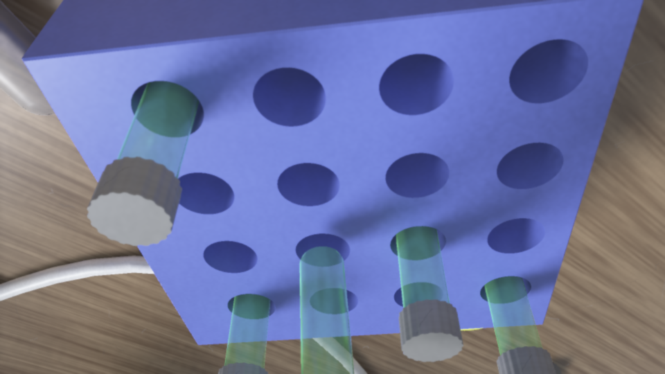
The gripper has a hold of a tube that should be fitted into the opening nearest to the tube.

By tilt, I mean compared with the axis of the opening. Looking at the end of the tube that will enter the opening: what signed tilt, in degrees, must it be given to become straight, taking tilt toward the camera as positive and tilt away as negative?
4°

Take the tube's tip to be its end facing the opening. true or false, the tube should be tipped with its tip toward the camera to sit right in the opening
true

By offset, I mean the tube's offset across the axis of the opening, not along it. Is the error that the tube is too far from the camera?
No

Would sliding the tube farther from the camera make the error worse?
No

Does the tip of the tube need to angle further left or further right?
Further right

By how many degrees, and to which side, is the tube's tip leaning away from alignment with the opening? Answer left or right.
3 degrees, left
